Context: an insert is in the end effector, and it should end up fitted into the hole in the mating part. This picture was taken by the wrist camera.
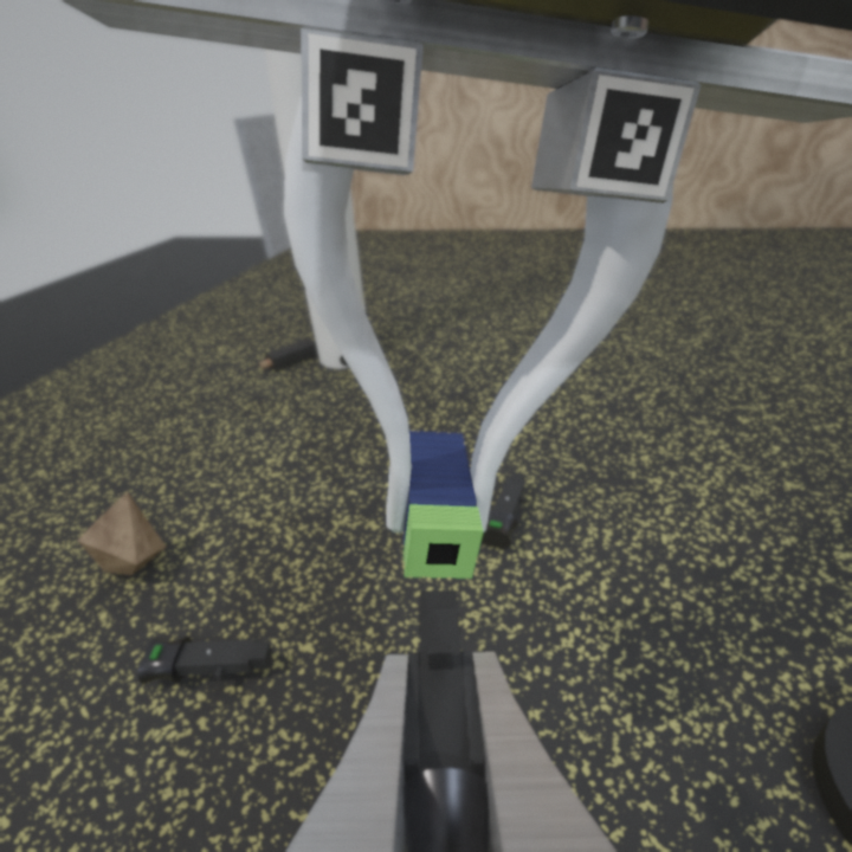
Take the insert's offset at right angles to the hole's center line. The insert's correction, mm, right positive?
1.9 mm

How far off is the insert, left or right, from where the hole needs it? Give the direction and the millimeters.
1.9 mm left

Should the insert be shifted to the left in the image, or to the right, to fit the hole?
It should be shifted to the right.

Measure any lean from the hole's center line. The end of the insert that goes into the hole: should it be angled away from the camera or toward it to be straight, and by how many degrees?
Toward the camera, 9°

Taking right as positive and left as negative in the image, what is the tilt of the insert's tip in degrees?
3°

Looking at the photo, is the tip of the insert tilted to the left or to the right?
To the right.

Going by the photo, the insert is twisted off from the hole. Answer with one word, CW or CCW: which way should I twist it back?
CW

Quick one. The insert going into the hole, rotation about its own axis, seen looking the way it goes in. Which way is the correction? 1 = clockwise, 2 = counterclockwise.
1

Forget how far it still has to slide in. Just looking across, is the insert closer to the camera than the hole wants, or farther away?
closer

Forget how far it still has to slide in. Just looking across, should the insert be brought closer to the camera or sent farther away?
farther away
